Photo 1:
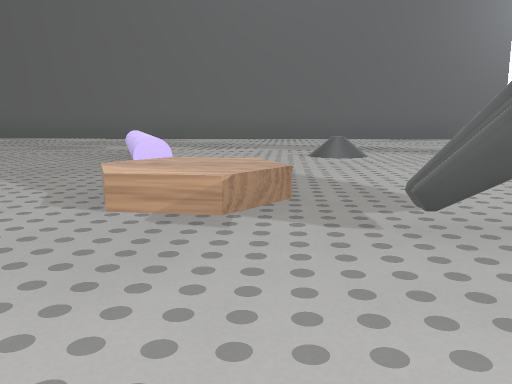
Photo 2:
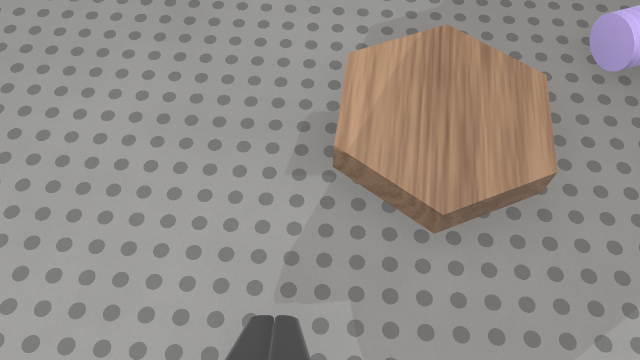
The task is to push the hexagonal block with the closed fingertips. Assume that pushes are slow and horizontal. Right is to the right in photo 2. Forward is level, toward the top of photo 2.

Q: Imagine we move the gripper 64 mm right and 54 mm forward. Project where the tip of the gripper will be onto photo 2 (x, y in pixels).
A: [490, 149]

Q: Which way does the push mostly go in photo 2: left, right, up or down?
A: right

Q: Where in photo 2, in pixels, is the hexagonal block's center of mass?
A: [441, 120]

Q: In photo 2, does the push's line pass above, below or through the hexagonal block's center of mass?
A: Below it

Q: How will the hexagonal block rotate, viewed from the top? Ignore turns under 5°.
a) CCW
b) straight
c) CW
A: a
